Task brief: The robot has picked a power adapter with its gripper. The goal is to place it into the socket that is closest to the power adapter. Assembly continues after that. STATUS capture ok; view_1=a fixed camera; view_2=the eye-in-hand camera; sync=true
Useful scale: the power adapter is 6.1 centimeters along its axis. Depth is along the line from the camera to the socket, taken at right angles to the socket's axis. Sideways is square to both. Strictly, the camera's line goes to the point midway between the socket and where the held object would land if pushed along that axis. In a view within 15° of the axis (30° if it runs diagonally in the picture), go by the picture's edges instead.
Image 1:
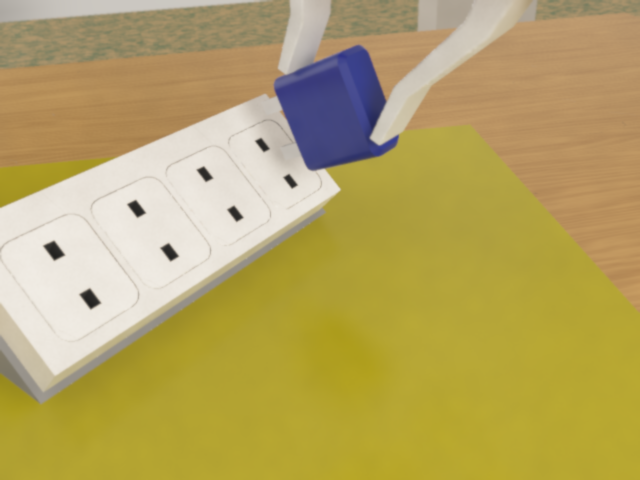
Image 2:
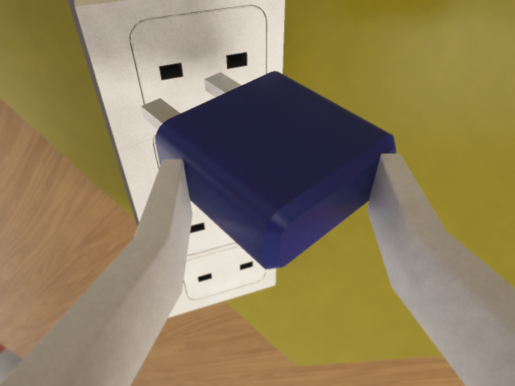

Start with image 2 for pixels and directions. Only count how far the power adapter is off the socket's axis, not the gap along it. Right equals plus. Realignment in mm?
9.9 mm
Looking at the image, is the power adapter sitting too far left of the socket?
Yes
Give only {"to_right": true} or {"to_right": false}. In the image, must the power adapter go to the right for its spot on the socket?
{"to_right": true}
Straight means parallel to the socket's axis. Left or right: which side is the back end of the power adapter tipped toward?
Right
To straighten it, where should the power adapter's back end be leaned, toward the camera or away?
It should be leaned toward the camera.
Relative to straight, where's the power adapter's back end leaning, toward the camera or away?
It's leaning away from the camera.
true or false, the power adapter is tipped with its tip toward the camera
true
